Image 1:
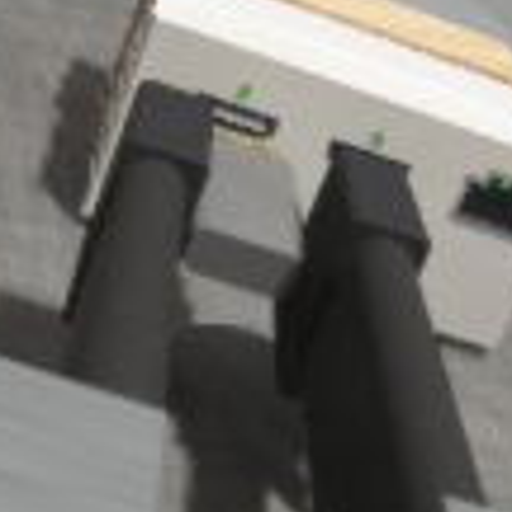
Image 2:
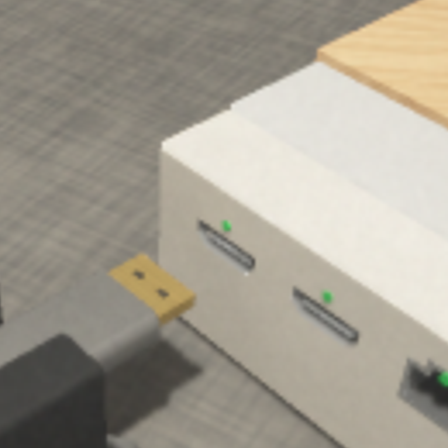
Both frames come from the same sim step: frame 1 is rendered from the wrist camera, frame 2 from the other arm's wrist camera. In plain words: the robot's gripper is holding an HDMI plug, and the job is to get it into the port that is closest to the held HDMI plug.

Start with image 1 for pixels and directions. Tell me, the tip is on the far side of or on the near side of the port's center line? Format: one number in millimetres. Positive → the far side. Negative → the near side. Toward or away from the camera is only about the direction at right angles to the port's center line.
0

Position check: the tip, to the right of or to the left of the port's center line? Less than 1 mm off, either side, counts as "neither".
neither

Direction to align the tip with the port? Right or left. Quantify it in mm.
0 mm
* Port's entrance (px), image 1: (233, 119)
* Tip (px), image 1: (235, 146)
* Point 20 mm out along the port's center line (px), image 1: (234, 158)
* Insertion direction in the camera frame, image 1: [-0.01, -0.33, 0.94]
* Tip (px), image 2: (168, 282)
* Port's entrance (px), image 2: (225, 248)
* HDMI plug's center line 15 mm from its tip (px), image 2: (102, 321)
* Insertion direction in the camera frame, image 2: [0.77, -0.46, 0.44]
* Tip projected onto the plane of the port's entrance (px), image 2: (225, 249)
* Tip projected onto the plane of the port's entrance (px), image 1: (234, 120)
